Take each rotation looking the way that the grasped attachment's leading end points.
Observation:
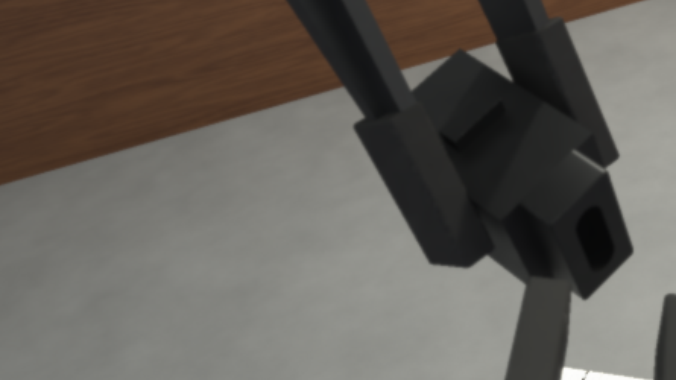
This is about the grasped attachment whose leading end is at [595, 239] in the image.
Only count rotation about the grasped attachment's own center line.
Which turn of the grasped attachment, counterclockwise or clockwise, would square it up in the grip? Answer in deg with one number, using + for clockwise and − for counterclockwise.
-15
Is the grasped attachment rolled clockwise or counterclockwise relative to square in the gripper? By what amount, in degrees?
15 deg clockwise
